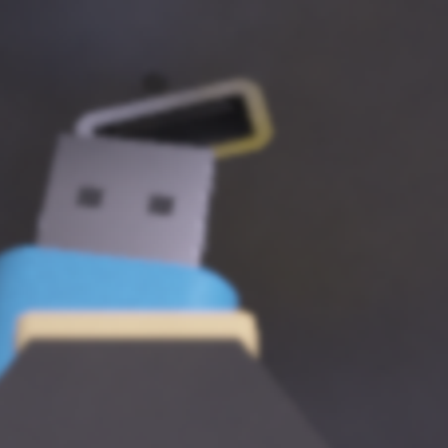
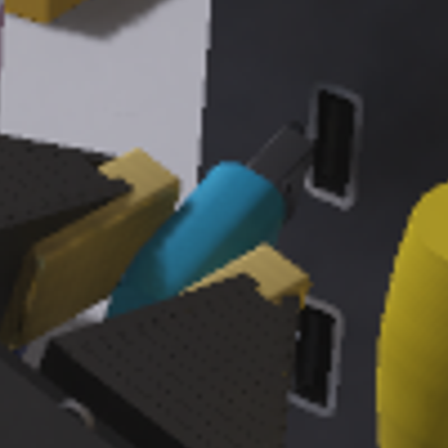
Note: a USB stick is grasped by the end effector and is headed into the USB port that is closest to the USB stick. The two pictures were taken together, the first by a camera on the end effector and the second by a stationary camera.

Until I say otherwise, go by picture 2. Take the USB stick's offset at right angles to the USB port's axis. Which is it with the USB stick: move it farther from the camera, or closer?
Move it closer to the camera, 4 mm.
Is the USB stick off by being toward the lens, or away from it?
Away from the lens, 4 mm.
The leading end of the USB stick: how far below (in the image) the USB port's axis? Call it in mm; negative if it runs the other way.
0
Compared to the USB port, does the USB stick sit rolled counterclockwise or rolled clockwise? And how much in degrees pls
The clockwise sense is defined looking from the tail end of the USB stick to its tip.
17° clockwise
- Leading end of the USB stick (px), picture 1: (136,157)
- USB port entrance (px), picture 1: (174,131)
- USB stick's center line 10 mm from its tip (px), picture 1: (117,266)
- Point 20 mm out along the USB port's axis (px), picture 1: (182,322)
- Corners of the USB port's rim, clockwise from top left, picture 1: (88,125), (244,89), (258,137), (108,170)
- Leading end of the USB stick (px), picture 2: (290,169)
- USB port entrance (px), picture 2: (333,144)
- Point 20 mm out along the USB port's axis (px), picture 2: (231,199)
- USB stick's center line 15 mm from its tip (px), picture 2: (227,238)
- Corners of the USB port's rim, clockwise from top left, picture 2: (319,87), (356,101), (346,200), (310,185)
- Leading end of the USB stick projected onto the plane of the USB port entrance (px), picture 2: (314,156)
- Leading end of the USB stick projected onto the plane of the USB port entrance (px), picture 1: (136,115)
